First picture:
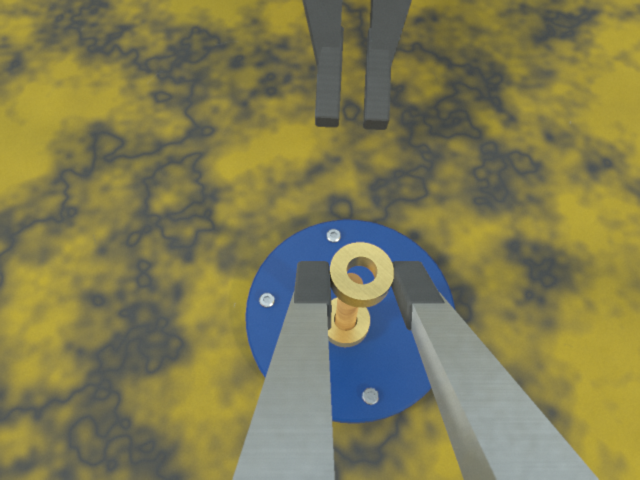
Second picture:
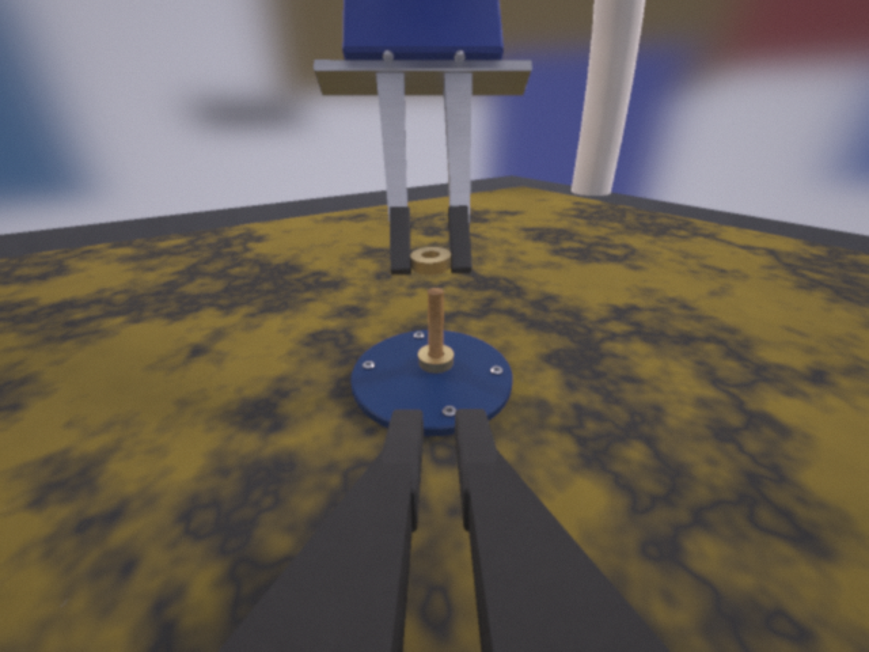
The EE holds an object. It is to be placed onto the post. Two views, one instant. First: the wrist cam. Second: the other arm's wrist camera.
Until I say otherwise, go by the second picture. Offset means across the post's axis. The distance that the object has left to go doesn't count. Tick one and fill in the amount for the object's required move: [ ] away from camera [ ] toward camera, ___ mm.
Toward camera, 2.7 mm
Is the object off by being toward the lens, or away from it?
Away from the lens, 2.7 mm.
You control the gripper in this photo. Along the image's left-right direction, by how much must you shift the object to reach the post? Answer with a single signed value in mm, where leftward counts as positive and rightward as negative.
-1.9 mm
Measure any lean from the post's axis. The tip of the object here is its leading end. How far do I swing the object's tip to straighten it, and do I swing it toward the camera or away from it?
3°, toward the camera
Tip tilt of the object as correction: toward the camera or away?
As correction, the tip should be tilted 3° toward the camera.
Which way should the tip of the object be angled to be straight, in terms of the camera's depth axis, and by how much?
Toward the camera, 3°
